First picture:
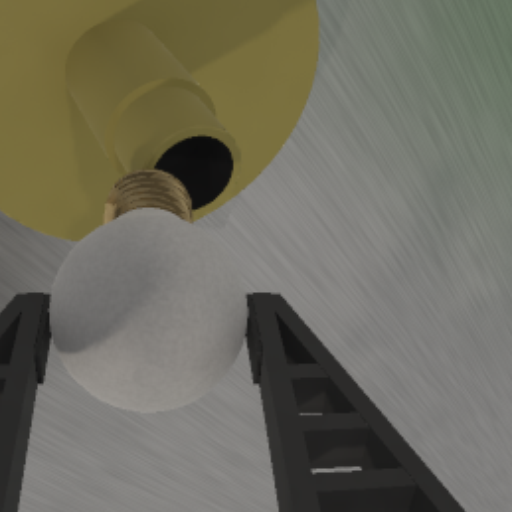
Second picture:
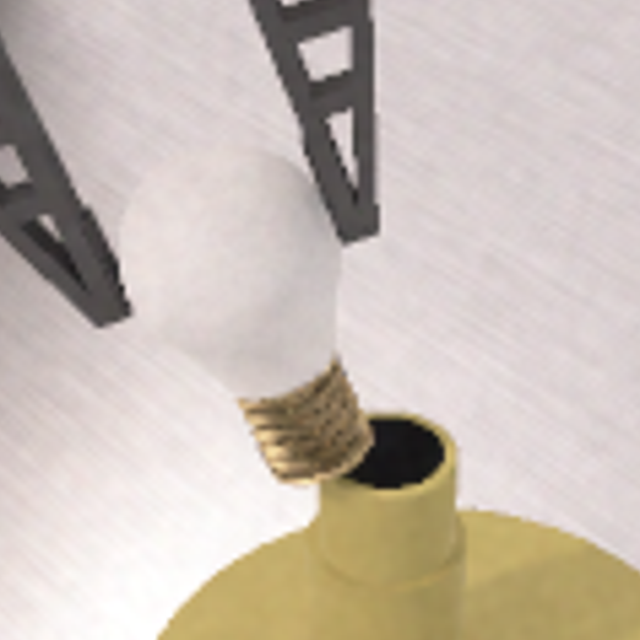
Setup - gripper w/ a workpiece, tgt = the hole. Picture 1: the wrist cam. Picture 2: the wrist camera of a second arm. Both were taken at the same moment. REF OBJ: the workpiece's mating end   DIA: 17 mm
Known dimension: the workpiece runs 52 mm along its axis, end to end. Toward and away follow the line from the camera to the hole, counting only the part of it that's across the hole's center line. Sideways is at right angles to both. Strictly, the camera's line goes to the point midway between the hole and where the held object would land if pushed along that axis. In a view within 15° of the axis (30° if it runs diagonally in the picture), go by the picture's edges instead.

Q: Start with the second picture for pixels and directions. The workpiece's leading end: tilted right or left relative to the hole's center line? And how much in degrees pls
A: 20° right
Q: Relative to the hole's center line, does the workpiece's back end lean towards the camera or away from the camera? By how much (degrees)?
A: 6° away
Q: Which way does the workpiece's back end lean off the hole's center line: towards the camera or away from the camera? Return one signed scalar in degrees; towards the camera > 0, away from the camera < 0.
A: -6
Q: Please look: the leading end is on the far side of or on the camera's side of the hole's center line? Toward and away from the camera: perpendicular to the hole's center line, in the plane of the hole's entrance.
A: camera's side
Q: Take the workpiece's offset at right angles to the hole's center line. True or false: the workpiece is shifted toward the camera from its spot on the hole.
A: True
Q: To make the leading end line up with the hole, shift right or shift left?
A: right
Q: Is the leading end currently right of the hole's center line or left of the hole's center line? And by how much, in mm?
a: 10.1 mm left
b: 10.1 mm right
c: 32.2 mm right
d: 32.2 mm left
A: a
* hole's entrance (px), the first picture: [192, 174]
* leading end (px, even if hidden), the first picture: [148, 205]
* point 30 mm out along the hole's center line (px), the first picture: [256, 264]
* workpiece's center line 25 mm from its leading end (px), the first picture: [148, 274]
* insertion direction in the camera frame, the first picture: [-0.33, -0.53, 0.78]
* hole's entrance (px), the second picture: [387, 452]
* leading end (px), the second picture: [322, 454]
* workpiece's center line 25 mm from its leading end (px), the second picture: [261, 320]
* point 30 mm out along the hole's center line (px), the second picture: [389, 293]
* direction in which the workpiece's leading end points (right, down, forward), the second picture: [0.30, 0.77, 0.57]
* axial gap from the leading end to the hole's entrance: 2.8 mm
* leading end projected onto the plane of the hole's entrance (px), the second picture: [322, 468]
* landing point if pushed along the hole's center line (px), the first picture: [143, 197]
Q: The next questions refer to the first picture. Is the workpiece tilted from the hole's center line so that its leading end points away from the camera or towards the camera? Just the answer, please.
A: away
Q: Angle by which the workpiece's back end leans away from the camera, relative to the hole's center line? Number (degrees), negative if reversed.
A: -16
